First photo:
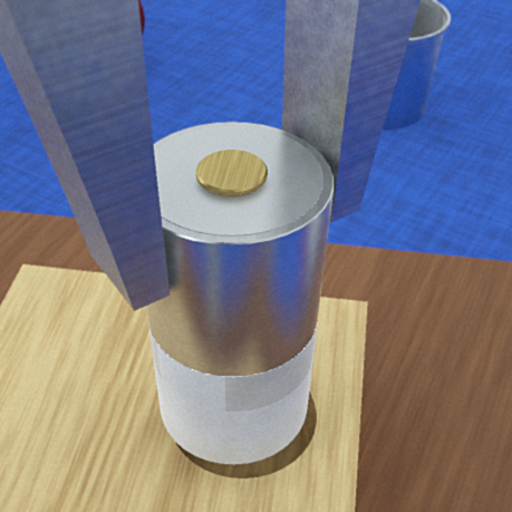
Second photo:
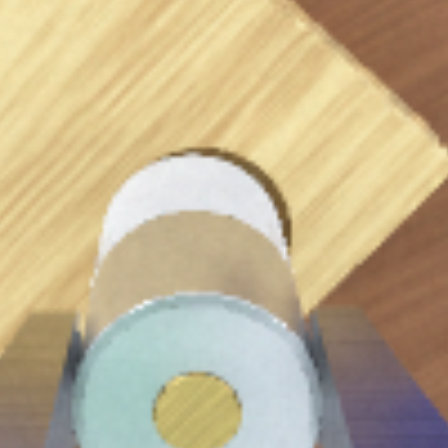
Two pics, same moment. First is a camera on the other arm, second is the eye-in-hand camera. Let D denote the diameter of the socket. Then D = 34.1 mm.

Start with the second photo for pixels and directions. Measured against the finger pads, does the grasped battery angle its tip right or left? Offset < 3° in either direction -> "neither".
neither
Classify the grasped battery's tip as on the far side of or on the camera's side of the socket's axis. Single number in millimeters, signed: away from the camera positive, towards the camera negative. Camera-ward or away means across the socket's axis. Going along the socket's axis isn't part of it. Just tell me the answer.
-0.8
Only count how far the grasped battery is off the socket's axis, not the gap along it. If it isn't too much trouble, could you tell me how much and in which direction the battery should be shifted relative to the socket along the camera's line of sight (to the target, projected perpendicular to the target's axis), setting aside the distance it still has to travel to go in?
0.8 mm away from the camera
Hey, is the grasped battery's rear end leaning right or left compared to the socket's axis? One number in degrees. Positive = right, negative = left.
+0.5
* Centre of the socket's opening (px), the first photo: [242, 413]
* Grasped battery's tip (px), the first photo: [233, 402]
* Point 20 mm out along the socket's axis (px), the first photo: [242, 358]
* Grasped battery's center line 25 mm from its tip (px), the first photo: [233, 326]
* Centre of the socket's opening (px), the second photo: [202, 233]
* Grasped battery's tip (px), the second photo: [191, 239]
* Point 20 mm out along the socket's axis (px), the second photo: [203, 275]
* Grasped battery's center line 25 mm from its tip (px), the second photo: [193, 295]
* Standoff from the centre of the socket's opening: 5.2 mm
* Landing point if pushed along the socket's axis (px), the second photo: [191, 230]
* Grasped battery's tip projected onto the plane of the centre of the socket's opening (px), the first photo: [234, 415]
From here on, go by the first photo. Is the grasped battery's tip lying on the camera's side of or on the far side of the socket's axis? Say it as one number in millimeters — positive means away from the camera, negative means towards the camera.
-0.4
